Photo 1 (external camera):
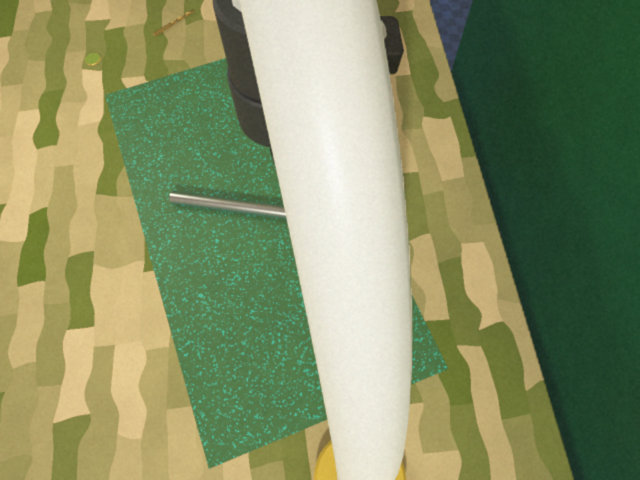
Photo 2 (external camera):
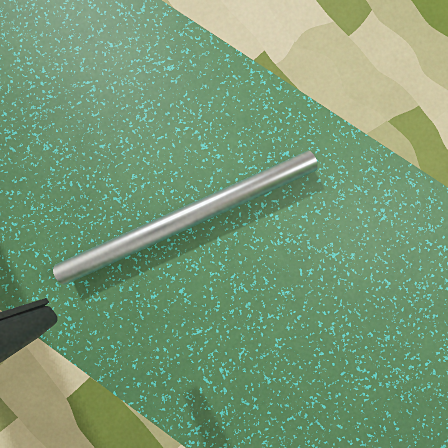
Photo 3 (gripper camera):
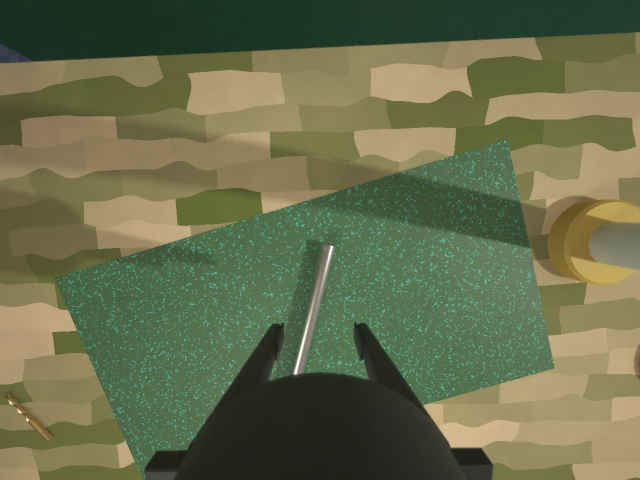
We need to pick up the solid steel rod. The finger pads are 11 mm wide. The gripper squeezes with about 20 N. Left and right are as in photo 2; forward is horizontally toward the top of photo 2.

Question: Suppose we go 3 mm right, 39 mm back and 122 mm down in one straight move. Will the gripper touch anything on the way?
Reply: Yes.
